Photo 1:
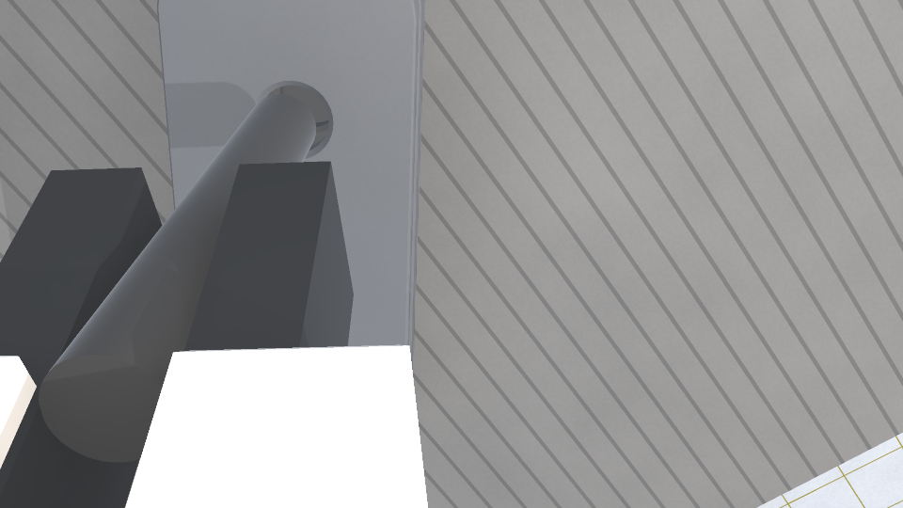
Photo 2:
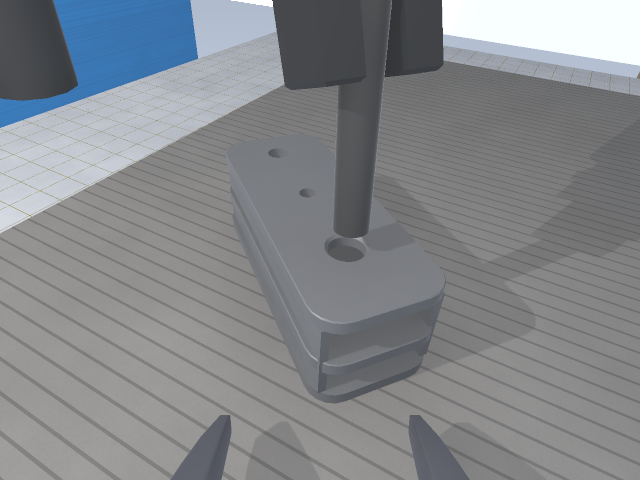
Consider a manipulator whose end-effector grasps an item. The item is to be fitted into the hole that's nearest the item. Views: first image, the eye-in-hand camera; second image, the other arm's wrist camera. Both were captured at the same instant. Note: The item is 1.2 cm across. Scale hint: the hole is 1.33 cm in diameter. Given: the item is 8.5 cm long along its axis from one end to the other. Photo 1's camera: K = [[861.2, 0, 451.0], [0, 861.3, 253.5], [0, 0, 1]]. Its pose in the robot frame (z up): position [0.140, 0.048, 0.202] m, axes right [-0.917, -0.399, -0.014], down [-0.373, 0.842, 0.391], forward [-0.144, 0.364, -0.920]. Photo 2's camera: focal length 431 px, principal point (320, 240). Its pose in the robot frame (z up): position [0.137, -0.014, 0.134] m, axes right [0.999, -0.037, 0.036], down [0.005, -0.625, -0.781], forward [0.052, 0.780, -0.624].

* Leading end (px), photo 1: (282, 126)
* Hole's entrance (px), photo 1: (292, 121)
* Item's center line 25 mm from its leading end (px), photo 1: (251, 176)
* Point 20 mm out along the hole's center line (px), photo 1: (271, 150)
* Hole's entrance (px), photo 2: (346, 246)
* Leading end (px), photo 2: (350, 227)
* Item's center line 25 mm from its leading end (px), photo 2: (355, 156)
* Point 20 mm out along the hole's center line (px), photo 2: (351, 197)
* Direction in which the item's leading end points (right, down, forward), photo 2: [-0.01, 0.81, 0.59]
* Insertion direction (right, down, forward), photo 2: [-0.04, 0.78, 0.62]
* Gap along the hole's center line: 9 mm
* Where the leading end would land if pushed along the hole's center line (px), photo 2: (348, 249)
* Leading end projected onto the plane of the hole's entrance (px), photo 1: (292, 114)
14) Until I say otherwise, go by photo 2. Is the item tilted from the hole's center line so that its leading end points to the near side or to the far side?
Near side
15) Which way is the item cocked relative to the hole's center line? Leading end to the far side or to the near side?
Near side
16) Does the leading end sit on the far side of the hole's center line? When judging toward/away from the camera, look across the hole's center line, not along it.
No
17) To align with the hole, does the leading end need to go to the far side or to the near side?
Far side
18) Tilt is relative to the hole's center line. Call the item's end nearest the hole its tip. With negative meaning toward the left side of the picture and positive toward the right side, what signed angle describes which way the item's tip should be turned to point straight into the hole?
-2°
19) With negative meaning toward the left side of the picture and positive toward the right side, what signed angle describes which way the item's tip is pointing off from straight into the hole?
+2°
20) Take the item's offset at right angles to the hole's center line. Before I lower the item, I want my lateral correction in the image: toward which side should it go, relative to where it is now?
The left.
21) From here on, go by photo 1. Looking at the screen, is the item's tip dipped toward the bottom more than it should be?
No
